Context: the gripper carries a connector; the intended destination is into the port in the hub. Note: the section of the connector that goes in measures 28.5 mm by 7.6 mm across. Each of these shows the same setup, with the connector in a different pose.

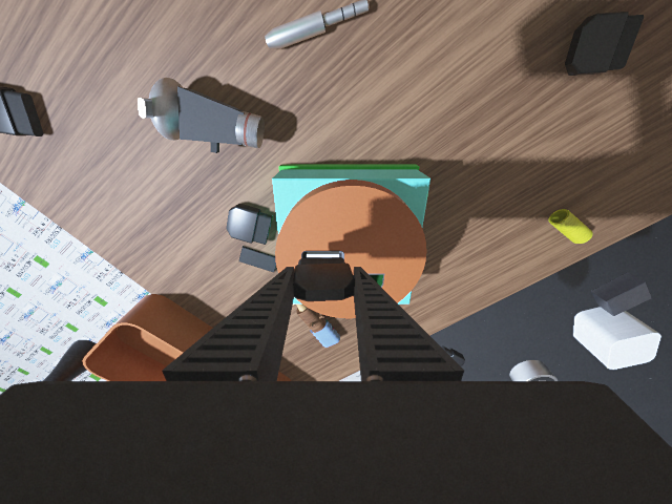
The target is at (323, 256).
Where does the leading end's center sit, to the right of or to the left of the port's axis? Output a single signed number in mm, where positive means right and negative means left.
-0.5

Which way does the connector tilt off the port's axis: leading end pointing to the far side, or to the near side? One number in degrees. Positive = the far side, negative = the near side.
5

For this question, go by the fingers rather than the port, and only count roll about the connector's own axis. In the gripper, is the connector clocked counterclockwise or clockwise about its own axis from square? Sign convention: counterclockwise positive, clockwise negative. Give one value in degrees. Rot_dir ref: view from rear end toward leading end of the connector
-1

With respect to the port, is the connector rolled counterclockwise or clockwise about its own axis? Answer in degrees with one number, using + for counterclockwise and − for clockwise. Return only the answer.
-1
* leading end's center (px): (321, 263)
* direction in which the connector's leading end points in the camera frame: [-0.10, -0.40, 0.91]
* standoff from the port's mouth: 18.7 mm

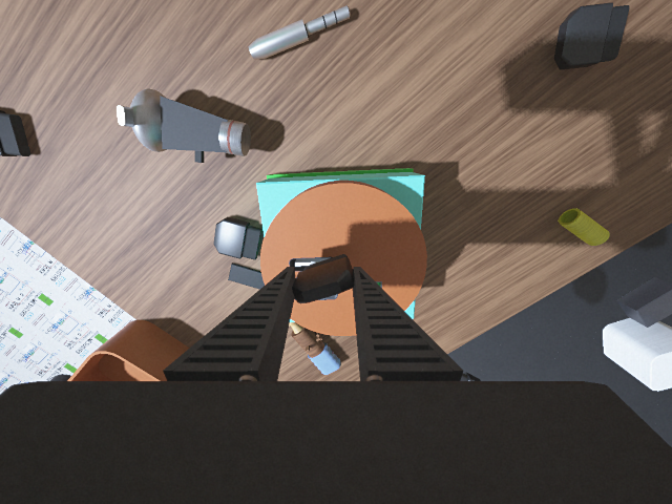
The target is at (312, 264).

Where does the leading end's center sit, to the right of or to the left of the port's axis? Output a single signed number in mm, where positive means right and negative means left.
8.8

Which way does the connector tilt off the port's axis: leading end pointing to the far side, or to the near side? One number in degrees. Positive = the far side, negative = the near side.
2

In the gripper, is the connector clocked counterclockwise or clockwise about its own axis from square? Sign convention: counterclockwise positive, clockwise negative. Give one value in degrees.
19

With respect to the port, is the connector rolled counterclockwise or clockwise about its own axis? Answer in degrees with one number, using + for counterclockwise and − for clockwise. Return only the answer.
17
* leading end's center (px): (326, 265)
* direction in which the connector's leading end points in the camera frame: [0.04, -0.32, 0.95]
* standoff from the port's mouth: 2.0 mm
